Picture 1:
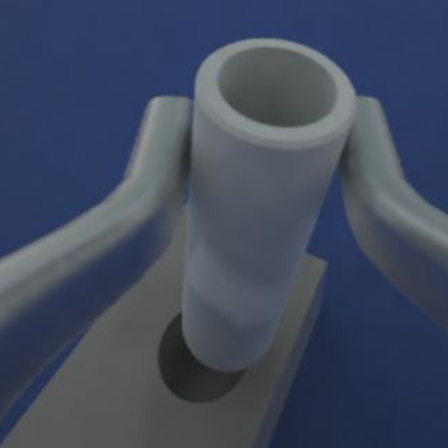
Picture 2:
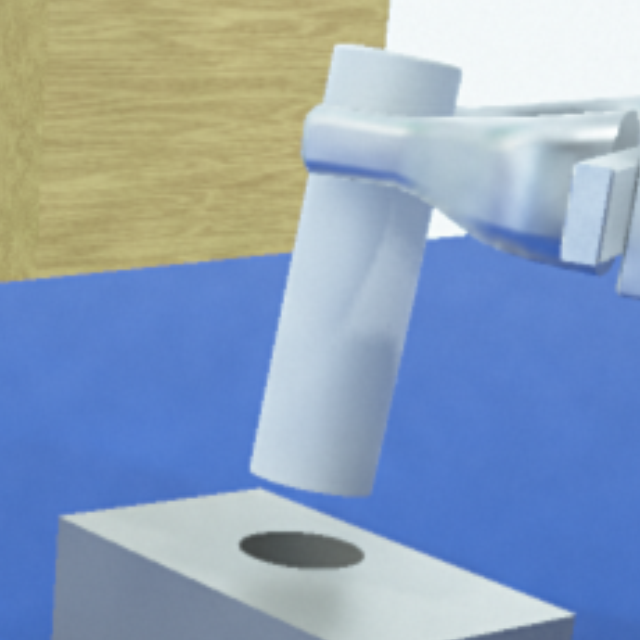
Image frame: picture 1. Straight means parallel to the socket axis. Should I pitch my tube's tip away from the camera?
No.
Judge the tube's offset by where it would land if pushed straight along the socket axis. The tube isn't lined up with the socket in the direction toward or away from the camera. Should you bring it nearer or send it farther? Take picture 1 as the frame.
Nearer
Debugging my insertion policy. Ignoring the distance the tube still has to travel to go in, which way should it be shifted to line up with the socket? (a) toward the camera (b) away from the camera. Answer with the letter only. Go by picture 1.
a
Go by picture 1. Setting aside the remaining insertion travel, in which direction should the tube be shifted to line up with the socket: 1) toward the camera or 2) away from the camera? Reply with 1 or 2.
1
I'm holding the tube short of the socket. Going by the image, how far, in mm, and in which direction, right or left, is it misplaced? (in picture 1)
6.9 mm, right
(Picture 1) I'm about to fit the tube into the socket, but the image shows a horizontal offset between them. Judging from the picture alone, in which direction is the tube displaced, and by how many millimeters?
Right, 6.9 mm.
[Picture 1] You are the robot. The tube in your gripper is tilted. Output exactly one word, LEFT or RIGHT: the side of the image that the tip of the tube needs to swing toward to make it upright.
RIGHT
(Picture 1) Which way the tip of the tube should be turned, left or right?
It should be turned to the right.
